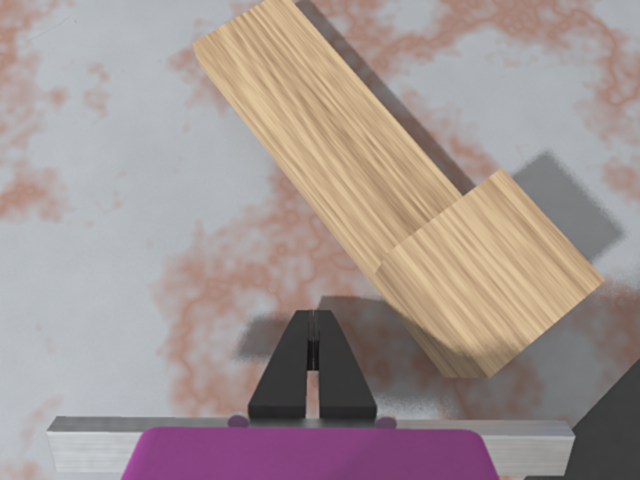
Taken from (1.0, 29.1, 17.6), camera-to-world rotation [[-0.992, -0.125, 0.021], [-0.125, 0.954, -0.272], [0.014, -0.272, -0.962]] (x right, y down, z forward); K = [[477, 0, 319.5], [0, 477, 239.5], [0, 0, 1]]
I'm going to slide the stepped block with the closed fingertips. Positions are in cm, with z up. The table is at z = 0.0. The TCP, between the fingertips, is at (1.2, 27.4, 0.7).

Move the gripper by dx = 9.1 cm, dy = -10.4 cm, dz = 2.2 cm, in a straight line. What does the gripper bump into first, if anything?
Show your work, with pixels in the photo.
Path of the gripper's tip: (313, 323) to (104, 3)
Height above the table: 0.7 cm to 2.9 cm
Nothing is in the way.
Answer: Nothing

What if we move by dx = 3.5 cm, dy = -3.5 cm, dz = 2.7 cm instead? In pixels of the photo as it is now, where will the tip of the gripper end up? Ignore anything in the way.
(219, 192)

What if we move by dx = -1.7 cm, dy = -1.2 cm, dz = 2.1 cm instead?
(371, 284)

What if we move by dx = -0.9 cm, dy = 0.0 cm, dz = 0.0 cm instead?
(338, 327)
